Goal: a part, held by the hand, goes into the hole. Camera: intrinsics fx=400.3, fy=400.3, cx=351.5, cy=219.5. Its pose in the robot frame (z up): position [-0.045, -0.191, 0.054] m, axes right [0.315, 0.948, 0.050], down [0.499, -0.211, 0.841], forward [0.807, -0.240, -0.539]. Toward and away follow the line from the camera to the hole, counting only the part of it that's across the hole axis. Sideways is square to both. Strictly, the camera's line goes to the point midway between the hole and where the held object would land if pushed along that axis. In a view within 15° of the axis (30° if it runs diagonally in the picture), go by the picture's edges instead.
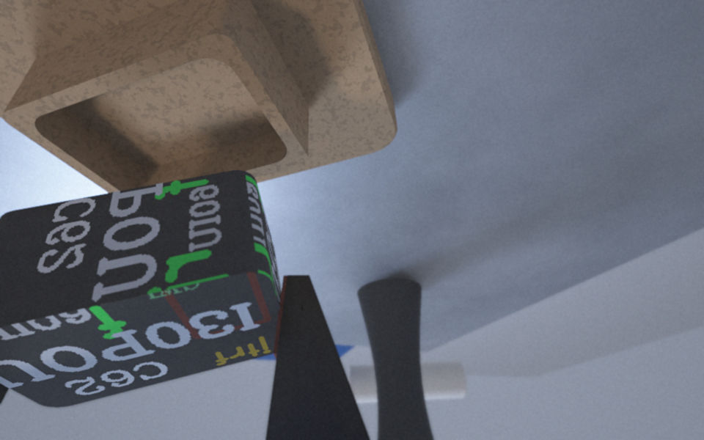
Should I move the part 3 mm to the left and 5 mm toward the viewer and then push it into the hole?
Not yet. Tilt the part's rear end 6° to the left and 14° away from the viewer, pivoting on its leading end. Roll it 19° anticlockwise, as seen from its rear end. Then make that move, and push it straight in.

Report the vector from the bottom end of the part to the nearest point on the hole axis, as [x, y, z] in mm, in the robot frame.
[-5.3, 1.8, 0.0]

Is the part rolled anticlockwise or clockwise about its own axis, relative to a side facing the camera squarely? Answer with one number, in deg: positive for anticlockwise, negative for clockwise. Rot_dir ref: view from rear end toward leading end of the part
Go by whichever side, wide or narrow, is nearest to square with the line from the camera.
23

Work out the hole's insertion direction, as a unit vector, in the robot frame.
[0.00, 0.00, -1.00]

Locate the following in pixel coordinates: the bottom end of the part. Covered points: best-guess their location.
(157, 239)

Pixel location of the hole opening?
(168, 141)

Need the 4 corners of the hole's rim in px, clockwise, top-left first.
(22, 122), (220, 51), (294, 157), (134, 201)

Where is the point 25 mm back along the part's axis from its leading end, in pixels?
(148, 344)

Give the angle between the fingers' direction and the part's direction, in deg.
15°

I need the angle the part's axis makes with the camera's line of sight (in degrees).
48°

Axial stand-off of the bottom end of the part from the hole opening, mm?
24 mm

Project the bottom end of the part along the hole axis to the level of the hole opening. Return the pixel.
(177, 157)

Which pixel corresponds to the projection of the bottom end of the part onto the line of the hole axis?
(145, 225)
